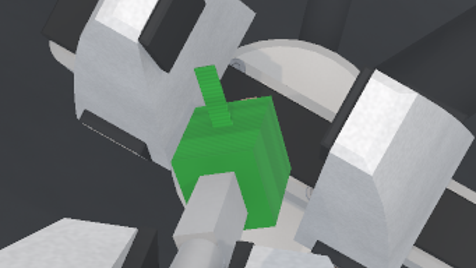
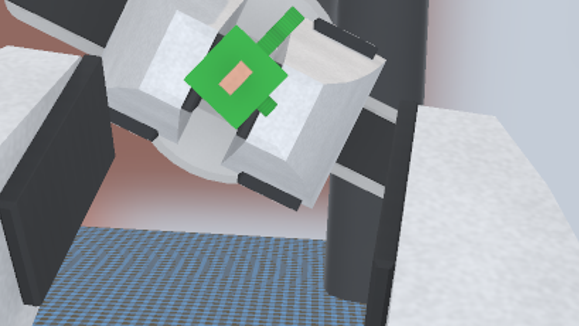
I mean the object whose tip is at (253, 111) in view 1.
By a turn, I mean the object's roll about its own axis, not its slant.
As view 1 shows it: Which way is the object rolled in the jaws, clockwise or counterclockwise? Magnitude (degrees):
counterclockwise, 17.6°

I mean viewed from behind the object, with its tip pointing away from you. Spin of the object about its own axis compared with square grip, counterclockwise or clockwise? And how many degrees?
counterclockwise, 17.6°

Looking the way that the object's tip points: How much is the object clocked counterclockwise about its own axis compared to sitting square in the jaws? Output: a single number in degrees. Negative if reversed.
17.6

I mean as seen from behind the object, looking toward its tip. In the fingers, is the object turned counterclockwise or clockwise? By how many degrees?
counterclockwise, 17.6°
